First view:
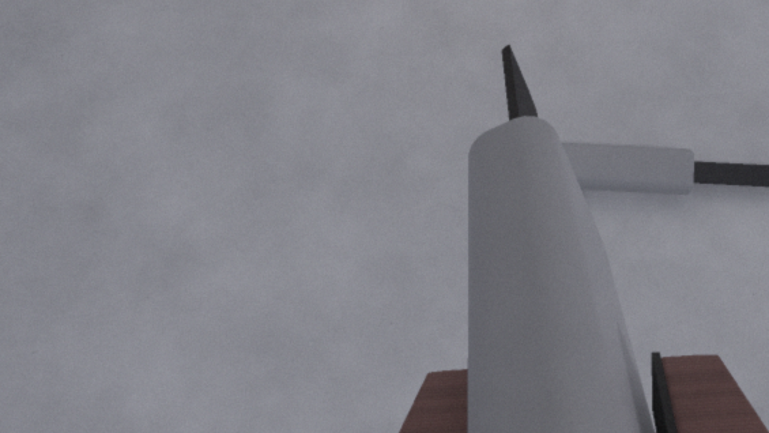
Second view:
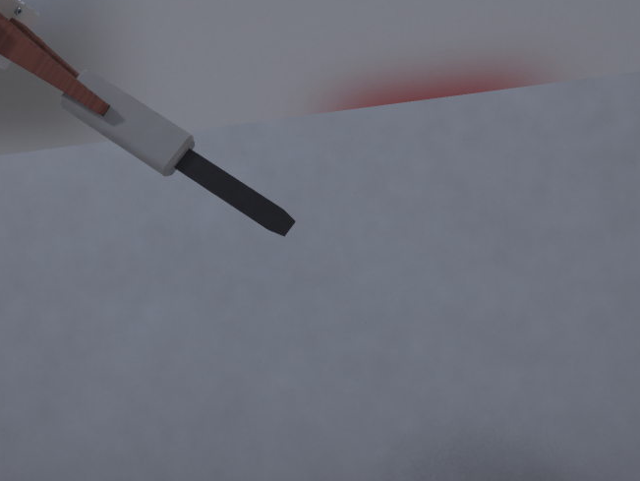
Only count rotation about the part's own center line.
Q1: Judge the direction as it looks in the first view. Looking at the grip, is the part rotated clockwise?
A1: no
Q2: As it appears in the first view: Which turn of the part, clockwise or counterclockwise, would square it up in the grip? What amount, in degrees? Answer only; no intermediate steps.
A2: 19° clockwise
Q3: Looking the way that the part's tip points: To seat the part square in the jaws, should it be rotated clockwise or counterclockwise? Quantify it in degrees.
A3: 19° clockwise
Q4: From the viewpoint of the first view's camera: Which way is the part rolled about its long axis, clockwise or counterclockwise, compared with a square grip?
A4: counterclockwise
